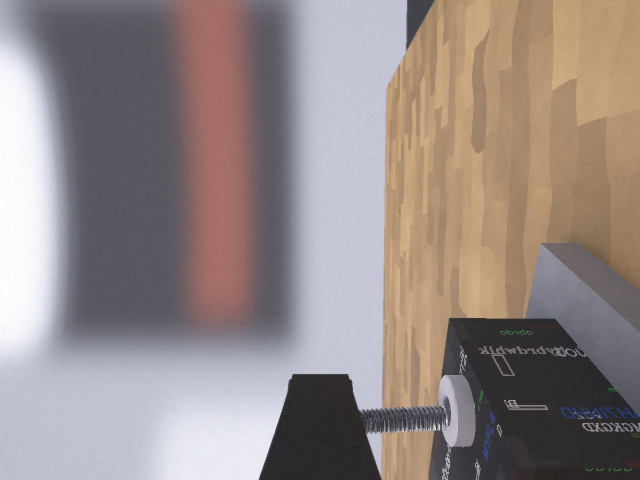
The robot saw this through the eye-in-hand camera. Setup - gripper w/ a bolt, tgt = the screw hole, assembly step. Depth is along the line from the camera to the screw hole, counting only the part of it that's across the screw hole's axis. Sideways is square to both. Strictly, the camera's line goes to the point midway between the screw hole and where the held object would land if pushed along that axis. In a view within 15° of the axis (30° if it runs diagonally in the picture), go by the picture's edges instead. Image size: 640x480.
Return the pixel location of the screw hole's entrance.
[446, 409]
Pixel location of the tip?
[444, 417]
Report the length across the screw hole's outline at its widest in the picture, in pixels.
28 px
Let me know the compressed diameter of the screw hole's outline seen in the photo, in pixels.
7 px
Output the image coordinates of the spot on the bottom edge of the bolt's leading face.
[446, 429]
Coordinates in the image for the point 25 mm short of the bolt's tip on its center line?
[369, 421]
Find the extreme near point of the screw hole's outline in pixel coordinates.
[450, 409]
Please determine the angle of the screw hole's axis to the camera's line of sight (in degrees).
75°
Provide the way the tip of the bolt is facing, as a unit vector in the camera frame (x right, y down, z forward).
[1.00, -0.03, 0.06]
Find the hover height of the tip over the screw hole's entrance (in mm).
0.4 mm
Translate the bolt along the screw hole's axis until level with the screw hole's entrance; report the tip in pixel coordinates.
[445, 417]
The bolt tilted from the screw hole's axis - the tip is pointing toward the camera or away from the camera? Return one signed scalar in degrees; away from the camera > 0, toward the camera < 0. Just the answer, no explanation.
3
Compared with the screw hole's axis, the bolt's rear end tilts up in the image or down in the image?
Down
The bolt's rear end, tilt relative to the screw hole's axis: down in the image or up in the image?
Down
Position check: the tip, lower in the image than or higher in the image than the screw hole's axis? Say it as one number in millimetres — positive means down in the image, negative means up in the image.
2.2
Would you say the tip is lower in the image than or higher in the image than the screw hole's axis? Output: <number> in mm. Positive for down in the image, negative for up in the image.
2.2
